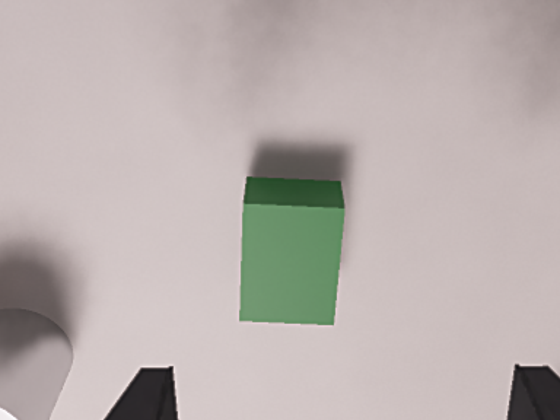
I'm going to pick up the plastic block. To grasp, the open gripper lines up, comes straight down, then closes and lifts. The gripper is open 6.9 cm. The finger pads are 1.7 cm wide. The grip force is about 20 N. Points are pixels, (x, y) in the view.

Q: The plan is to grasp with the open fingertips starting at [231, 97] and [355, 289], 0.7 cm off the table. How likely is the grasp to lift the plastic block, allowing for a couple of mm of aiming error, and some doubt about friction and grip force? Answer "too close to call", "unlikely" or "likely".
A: too close to call
